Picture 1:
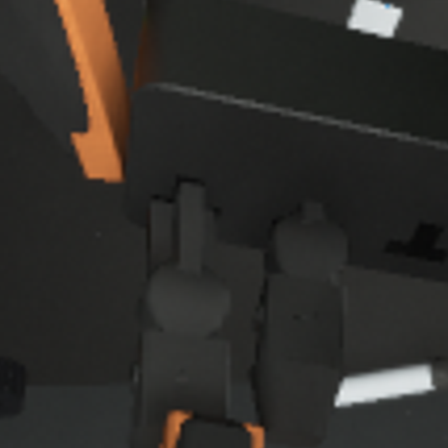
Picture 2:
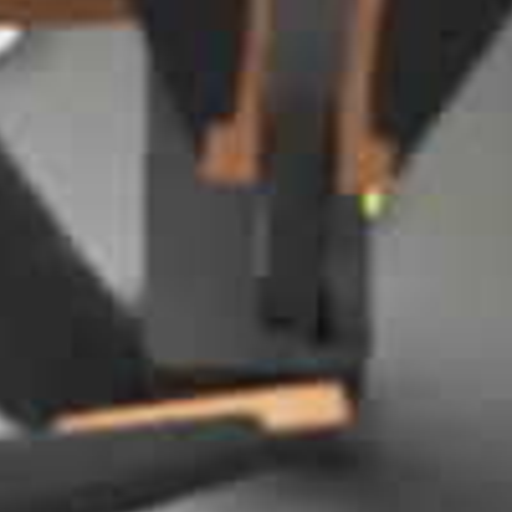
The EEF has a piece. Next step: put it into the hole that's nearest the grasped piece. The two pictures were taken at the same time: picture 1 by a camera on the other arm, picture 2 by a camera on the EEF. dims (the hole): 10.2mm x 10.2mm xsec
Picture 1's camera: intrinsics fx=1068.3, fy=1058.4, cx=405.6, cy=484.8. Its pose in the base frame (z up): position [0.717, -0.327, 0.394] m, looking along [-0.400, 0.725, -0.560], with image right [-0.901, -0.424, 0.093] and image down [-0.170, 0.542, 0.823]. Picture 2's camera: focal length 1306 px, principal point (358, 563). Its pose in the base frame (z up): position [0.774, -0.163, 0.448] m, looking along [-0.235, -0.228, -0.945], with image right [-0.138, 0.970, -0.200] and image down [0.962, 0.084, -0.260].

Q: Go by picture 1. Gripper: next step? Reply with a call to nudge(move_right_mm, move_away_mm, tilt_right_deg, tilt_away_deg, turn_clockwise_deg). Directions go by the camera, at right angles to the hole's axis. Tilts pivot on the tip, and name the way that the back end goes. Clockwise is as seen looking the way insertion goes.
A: nudge(0.2, 2.0, -4, 0, -6)
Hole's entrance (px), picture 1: (187, 197)
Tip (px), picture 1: (185, 200)
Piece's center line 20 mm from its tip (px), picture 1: (182, 323)
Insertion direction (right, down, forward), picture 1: [0.04, -0.95, 0.32]
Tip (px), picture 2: (286, 311)
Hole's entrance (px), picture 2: (298, 315)
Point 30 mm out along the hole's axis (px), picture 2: (309, 223)
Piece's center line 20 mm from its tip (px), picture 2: (291, 242)
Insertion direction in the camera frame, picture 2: [-0.09, 0.22, 0.97]
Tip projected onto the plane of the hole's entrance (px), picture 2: (285, 316)
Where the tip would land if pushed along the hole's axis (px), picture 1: (187, 189)

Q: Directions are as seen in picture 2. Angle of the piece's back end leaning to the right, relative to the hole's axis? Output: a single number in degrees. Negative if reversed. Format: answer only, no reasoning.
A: -1
